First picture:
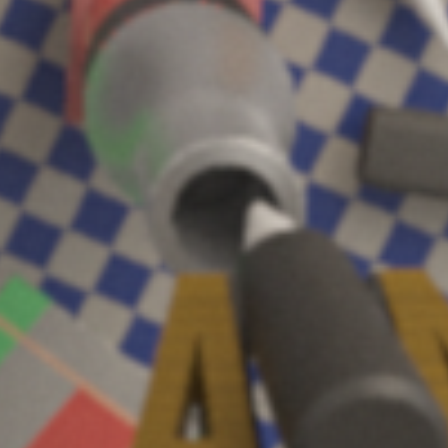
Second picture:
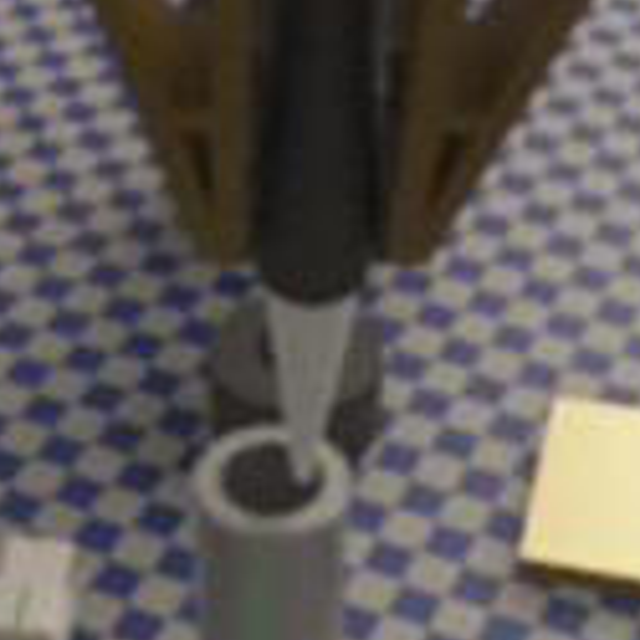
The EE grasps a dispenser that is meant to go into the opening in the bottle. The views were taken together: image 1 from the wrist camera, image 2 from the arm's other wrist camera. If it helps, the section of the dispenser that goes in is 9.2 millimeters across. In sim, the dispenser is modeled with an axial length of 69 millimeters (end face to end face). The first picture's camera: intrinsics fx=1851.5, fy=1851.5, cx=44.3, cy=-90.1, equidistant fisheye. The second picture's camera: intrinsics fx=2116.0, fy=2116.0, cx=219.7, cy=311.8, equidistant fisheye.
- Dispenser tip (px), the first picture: (258, 213)
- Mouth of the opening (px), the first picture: (226, 216)
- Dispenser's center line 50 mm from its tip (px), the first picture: (332, 370)
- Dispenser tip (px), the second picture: (303, 474)
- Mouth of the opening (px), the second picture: (271, 478)
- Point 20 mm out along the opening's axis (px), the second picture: (273, 331)
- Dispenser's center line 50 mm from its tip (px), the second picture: (321, 70)
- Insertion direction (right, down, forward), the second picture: [0.01, 0.77, 0.64]
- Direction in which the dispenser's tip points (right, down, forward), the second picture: [-0.01, 0.77, 0.64]
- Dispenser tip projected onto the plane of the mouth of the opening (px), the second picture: (302, 475)
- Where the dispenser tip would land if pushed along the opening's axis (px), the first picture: (258, 212)
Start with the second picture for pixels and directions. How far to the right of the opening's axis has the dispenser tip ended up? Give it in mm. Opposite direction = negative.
3.2
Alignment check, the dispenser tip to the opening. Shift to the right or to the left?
Left
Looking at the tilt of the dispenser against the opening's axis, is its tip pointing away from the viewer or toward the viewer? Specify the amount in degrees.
0.0°
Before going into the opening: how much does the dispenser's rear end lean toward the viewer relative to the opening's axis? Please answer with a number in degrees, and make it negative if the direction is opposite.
0.0
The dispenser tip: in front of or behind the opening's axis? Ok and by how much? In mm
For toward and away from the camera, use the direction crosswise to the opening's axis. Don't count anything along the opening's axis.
Behind, 0.5 mm
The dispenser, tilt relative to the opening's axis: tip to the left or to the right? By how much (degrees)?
Left, 0.8°
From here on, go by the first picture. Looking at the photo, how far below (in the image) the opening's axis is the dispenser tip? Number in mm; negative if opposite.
-0.4
